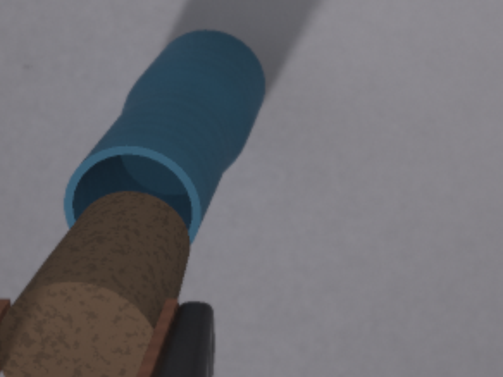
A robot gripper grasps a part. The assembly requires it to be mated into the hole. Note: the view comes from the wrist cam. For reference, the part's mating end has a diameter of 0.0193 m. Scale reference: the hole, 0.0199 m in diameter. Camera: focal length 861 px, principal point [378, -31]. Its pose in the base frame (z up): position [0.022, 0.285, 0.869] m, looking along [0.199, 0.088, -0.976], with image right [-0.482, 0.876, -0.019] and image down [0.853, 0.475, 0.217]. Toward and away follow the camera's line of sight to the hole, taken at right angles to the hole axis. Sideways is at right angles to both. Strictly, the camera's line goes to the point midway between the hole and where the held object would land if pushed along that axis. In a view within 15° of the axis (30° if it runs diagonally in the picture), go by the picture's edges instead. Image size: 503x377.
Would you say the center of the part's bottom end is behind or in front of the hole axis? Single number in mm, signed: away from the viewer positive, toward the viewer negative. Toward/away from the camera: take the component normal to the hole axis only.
-2
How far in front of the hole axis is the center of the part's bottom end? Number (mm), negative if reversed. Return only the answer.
2
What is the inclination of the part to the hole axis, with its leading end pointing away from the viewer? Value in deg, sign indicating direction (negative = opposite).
-1
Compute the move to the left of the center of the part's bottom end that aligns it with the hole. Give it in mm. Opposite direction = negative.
3
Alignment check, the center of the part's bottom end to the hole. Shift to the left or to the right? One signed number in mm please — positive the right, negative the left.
-3
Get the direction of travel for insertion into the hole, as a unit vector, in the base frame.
[0.00, 0.00, -1.00]
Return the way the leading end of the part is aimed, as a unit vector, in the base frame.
[-0.02, -0.03, -1.00]
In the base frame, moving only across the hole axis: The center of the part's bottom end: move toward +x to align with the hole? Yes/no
Yes
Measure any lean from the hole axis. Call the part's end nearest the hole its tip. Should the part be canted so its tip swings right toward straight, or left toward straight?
Right
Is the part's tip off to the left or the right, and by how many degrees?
The left, 2°
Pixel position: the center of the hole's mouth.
[132, 209]
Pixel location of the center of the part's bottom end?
[132, 243]
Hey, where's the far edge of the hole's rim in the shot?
[105, 256]
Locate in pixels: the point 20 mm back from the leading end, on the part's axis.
[90, 329]
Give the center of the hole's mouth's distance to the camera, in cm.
15.4 cm
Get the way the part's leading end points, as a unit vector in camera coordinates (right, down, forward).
[0.00, -0.25, 0.97]
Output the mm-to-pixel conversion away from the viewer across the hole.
5.4
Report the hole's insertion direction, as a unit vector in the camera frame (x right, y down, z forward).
[0.02, -0.22, 0.98]
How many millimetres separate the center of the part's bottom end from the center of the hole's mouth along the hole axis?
11 mm
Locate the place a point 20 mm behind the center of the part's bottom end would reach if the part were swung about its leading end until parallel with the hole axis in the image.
[86, 324]
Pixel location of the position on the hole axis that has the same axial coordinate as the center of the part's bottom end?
[110, 246]
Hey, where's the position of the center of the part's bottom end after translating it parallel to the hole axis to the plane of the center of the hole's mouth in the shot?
[152, 207]
